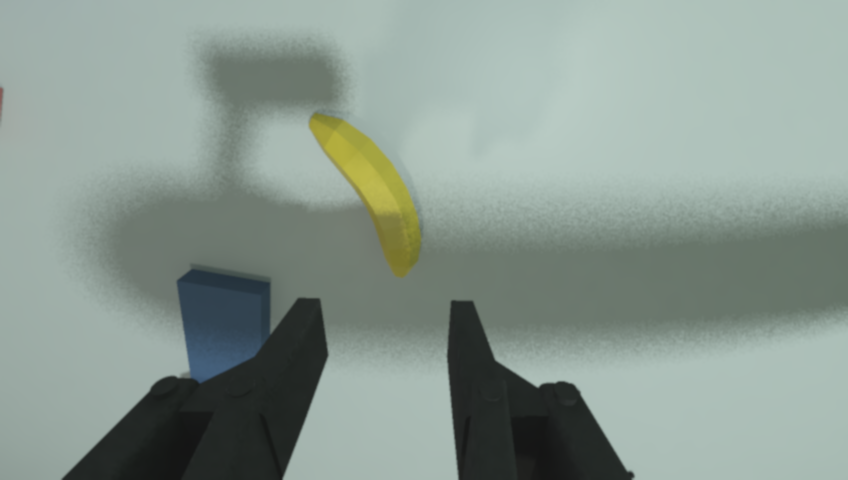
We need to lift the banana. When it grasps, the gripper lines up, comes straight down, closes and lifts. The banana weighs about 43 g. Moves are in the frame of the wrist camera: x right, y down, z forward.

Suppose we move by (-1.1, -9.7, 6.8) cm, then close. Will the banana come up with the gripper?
No

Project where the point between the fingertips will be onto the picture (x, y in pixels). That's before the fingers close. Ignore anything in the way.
(382, 111)

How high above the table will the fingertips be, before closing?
1.4 cm
